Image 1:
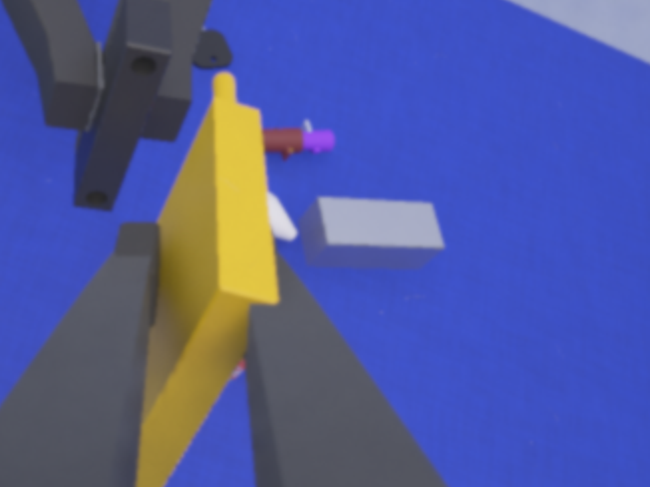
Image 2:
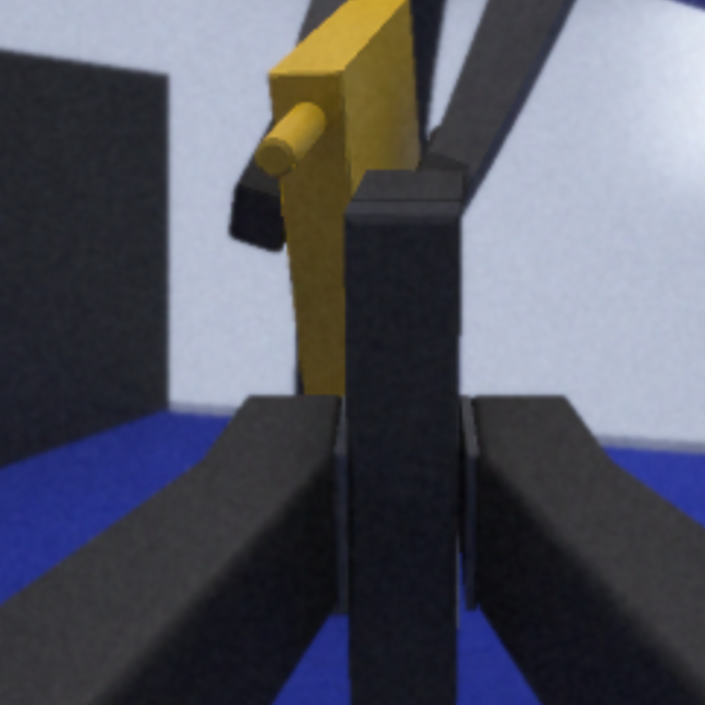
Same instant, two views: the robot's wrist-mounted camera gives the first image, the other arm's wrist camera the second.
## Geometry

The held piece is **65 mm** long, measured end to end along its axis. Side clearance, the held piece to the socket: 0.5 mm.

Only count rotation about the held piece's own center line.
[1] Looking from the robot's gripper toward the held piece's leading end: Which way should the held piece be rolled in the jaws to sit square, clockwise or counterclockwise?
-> counterclockwise
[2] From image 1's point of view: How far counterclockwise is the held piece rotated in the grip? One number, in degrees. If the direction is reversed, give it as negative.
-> -20
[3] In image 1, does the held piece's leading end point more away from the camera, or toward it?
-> away
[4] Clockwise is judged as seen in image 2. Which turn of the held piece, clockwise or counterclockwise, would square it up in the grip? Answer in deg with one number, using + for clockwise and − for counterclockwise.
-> 20
